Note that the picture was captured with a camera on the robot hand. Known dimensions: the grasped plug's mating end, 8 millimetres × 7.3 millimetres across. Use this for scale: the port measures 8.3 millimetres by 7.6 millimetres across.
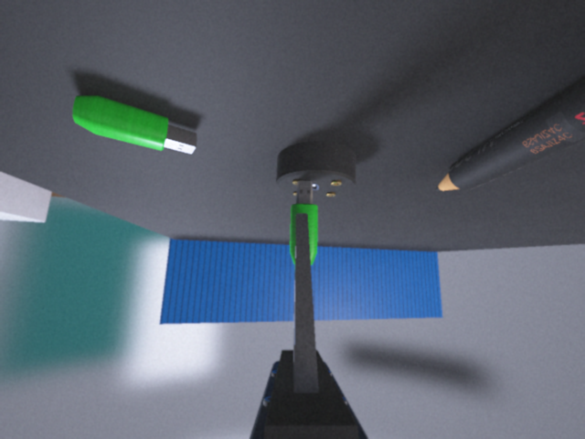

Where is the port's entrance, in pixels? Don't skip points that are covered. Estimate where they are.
[309, 186]
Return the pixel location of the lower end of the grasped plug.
[304, 182]
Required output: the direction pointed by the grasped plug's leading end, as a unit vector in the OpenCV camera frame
[0.03, -0.99, 0.13]
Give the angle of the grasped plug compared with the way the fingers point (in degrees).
12
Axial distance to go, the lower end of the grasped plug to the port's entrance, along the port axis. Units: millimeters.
2 mm
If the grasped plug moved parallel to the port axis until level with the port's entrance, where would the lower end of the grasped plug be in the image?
[304, 179]
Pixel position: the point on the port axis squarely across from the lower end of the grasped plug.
[309, 189]
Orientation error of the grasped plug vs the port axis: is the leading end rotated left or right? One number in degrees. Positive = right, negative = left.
0
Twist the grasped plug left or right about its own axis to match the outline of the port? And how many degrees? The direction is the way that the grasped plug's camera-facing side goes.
Hard to tell from this view: somewhere between 23 degrees left and 7 degrees right. I'd look again from closer, or from another side.
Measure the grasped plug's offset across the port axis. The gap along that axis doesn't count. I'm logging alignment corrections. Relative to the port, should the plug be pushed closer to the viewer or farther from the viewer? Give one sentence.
It should be pushed farther from the viewer.
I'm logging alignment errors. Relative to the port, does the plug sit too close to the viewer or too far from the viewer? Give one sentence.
It sits too close to the viewer.
